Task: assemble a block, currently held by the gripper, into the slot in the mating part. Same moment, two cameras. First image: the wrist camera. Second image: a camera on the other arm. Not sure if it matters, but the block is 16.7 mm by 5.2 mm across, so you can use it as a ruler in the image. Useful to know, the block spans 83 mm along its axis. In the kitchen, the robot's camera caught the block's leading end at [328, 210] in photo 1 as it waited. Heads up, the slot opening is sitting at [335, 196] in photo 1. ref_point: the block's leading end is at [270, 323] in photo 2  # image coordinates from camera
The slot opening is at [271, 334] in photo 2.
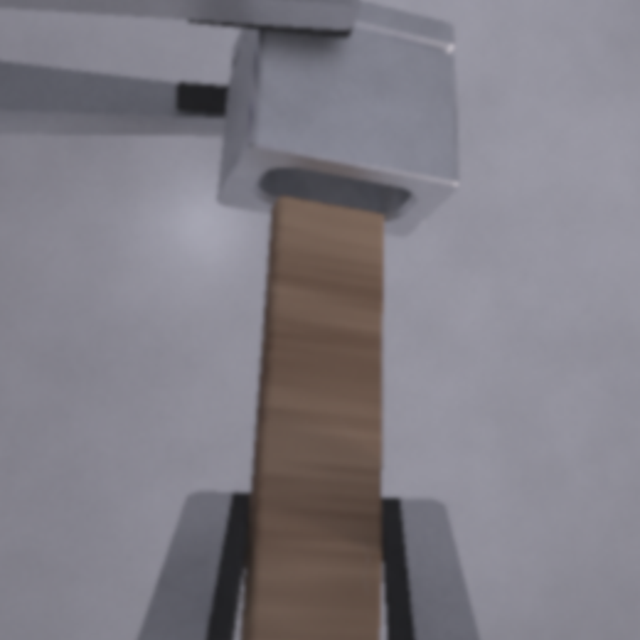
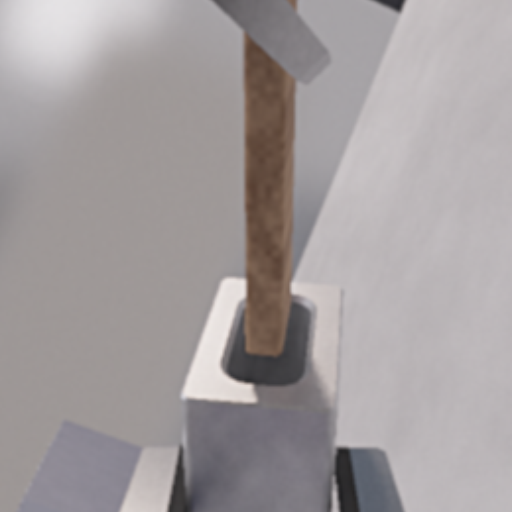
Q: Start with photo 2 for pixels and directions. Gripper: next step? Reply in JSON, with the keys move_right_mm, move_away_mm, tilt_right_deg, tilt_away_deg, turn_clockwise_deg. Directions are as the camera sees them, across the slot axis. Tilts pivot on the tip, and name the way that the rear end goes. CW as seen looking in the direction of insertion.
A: {"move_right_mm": 0.2, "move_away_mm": 1.0, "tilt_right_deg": 0, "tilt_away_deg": 0, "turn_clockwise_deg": 0}
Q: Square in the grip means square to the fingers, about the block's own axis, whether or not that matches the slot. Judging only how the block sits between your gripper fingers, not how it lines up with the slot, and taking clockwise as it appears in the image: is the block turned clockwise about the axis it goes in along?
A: Yes
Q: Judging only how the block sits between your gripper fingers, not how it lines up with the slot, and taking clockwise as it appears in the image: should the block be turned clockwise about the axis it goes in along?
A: No
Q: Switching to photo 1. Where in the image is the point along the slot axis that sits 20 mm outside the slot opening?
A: [330, 322]
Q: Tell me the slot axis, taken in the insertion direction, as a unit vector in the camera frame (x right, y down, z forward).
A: [0.03, -0.88, 0.47]
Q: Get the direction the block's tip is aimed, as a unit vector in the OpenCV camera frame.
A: [0.03, -0.88, 0.47]
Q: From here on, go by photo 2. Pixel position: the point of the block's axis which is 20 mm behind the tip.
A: [270, 202]
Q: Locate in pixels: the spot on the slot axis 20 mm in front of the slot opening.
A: [272, 216]
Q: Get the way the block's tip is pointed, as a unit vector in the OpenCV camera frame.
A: [-0.01, 0.92, 0.39]
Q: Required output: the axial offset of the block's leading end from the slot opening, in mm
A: 2.6
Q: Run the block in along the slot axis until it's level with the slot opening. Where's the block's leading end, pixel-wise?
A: [269, 338]
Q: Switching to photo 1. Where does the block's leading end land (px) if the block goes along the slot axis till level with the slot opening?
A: [328, 194]
